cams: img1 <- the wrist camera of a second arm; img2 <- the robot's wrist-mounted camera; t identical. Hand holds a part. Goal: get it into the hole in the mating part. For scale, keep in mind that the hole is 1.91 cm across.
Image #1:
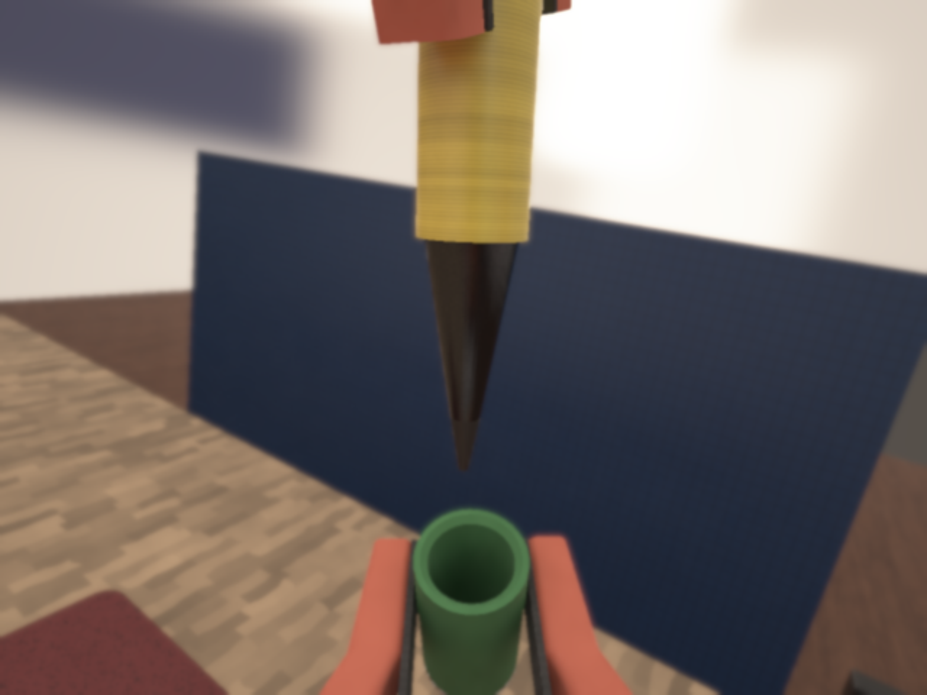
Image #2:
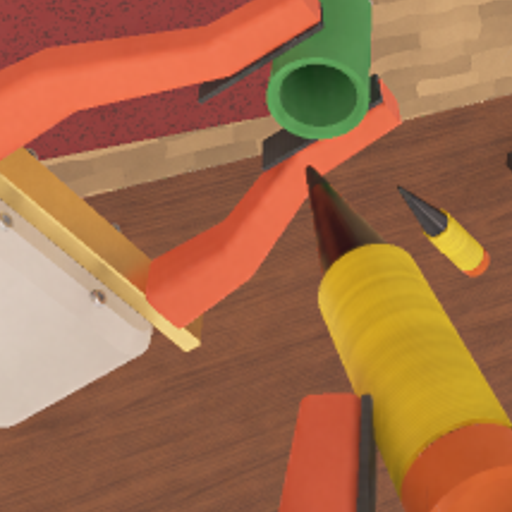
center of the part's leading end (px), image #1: (463, 468)
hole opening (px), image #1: (471, 557)
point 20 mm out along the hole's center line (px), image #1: (472, 498)
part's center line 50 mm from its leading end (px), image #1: (473, 190)
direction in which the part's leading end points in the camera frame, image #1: [-0.03, 0.97, 0.26]
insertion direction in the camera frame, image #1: [0.00, 0.80, 0.59]
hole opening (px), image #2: (317, 99)
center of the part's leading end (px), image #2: (308, 168)
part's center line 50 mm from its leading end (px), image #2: (382, 315)
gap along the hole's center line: 2.73 cm
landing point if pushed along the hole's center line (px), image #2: (317, 93)
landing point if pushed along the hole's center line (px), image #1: (463, 553)

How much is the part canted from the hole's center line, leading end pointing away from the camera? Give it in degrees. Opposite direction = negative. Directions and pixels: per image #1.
-21

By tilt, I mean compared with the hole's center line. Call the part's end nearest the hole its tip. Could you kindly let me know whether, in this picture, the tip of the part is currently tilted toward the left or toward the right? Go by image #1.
The tip is tilted toward the left.

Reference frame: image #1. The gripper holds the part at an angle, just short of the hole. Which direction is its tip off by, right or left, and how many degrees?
Left, 2 degrees

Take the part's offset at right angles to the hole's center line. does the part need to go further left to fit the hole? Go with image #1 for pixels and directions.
no

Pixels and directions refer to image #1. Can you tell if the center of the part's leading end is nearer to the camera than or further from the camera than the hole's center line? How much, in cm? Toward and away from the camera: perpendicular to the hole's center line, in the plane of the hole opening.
further, 0.09 cm

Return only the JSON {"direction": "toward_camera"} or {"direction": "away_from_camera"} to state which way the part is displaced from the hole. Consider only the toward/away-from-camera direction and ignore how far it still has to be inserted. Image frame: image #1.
{"direction": "away_from_camera"}

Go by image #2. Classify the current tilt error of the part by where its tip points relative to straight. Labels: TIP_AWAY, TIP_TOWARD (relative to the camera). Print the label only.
TIP_AWAY
